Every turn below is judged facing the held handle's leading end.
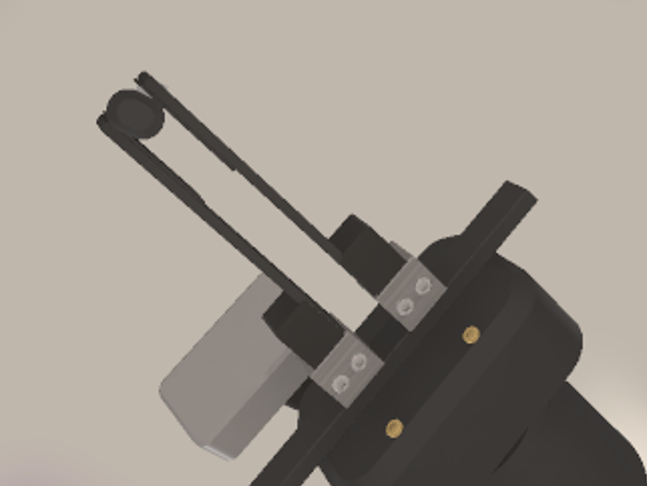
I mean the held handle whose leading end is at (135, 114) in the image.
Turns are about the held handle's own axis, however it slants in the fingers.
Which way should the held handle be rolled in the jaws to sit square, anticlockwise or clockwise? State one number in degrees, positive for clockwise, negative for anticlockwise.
16.3

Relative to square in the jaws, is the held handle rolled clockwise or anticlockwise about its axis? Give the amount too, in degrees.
Anticlockwise, 16.3 degrees
